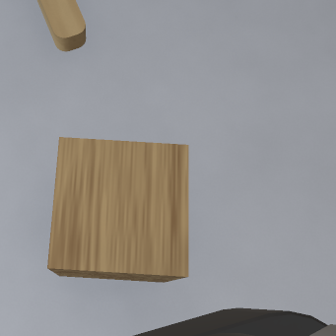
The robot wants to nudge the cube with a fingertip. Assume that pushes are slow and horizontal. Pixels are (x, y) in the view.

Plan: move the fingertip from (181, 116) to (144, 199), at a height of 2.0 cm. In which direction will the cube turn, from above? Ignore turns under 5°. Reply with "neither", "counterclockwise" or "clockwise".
clockwise
